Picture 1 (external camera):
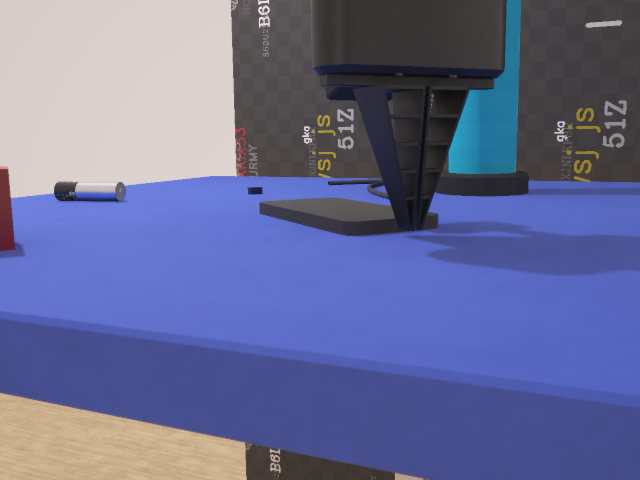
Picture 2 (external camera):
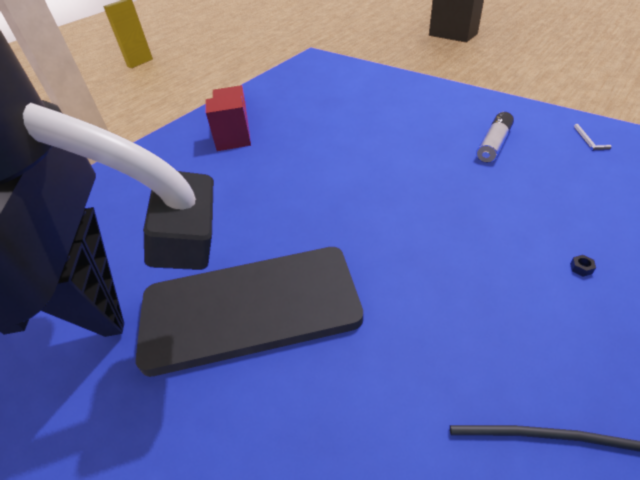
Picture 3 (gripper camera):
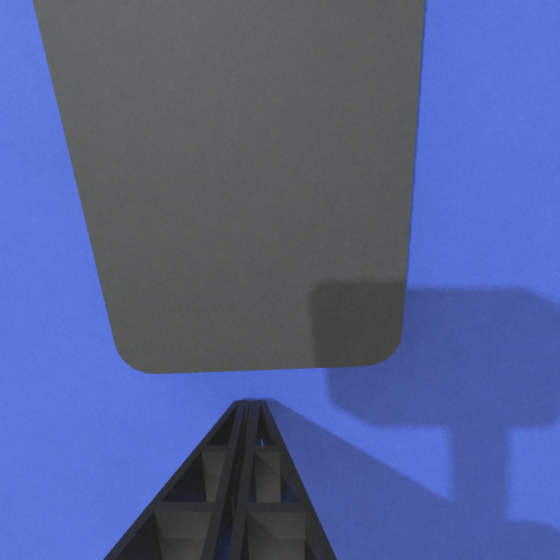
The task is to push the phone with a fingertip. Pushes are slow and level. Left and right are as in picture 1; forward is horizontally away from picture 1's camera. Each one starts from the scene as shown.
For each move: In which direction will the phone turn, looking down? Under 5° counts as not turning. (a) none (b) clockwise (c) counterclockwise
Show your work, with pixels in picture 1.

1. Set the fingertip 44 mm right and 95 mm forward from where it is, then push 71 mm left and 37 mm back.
Center of mass: (340, 213)
Path: (453, 209) to (357, 217)
Looking along the push, its line passes 25 mm left of the center of mass.
Pushing on the left turns it clockwise.
Answer: b

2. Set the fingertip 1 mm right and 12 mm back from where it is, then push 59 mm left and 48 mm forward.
Center of mass: (340, 213)
Path: (415, 232) to (309, 222)
Looking along the push, its line passes 48 mm left of the center of mass.
Pushing on the left turns it clockwise.
Answer: b

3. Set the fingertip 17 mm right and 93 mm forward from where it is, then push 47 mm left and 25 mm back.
Center of mass: (340, 213)
Path: (416, 210) to (351, 215)
Looking along the push, its line passes 14 mm left of the center of mass.
Pushing on the left turns it clockwise.
Answer: b

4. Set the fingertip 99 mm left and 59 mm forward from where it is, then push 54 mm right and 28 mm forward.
Center of mass: (340, 213)
Path: (247, 218) to (328, 212)
Looking along the push, its line passes 10 mm left of the center of mass.
Pushing on the left turns it clockwise.
Answer: b

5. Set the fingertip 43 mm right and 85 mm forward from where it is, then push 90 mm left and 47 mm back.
Center of mass: (340, 213)
Path: (455, 211) to (327, 221)
Looking along the push, its line passes 33 mm left of the center of mass.
Pushing on the left turns it clockwise.
Answer: b
